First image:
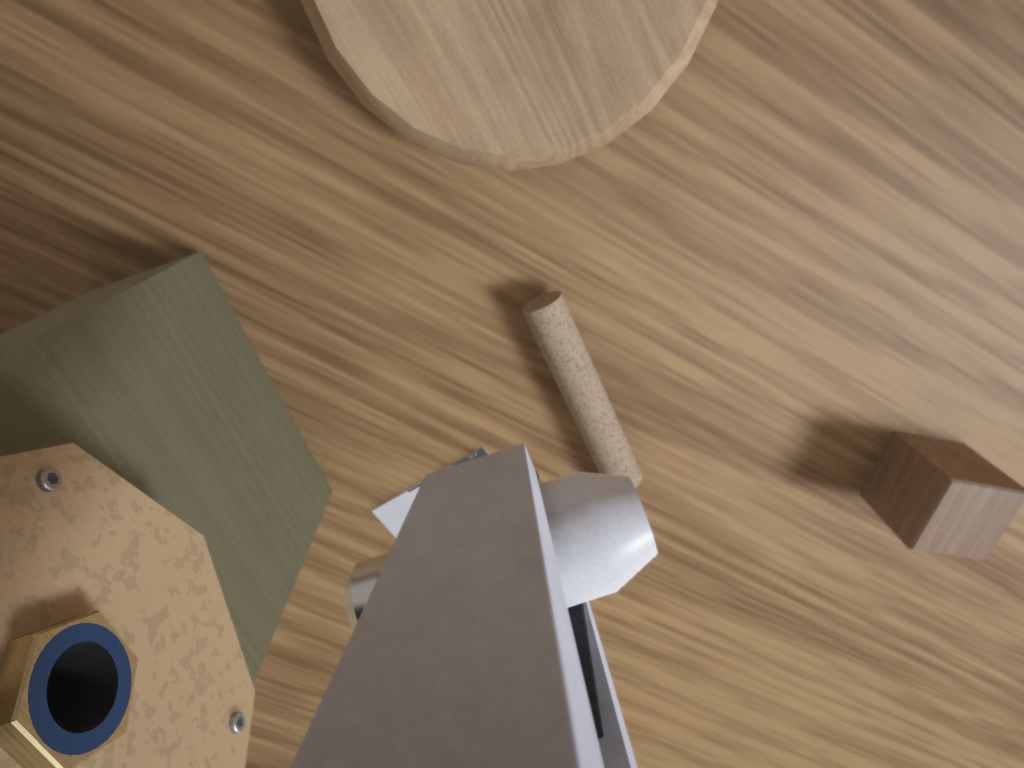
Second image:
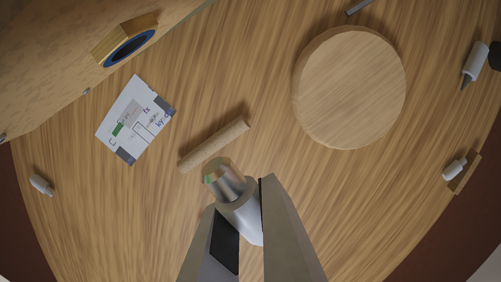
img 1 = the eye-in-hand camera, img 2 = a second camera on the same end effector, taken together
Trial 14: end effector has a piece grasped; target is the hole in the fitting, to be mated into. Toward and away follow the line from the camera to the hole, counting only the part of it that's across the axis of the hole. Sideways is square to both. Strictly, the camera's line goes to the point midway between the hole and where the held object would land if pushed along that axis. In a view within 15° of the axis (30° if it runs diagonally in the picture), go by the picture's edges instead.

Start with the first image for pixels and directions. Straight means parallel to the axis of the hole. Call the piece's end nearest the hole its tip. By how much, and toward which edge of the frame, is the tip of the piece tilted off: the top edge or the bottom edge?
3° toward the bottom edge

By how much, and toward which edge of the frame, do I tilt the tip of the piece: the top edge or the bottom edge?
3° toward the top edge

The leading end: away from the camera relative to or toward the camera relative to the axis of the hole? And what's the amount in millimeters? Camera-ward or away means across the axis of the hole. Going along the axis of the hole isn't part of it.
0.0 mm

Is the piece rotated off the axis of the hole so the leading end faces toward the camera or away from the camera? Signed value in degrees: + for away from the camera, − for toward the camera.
-3

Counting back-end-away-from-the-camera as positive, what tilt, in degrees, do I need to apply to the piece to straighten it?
-3 degrees
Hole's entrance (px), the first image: (84, 685)
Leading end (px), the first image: (358, 608)
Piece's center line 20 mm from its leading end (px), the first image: (487, 565)
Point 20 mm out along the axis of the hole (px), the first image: (200, 653)
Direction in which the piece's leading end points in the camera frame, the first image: [-0.94, 0.33, 0.06]
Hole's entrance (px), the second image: (129, 48)
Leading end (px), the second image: (212, 165)
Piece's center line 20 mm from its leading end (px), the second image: (243, 203)
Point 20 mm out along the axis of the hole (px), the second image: (165, 101)
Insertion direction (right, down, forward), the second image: [-0.50, -0.77, -0.38]
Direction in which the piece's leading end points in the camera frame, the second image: [-0.51, -0.74, -0.44]
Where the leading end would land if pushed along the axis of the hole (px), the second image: (129, 48)
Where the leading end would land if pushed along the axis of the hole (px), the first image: (84, 685)

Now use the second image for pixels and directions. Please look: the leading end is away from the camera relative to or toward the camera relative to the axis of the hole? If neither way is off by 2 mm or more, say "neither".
neither

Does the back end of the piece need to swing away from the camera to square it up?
No

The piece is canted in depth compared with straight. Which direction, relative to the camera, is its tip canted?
Toward the camera
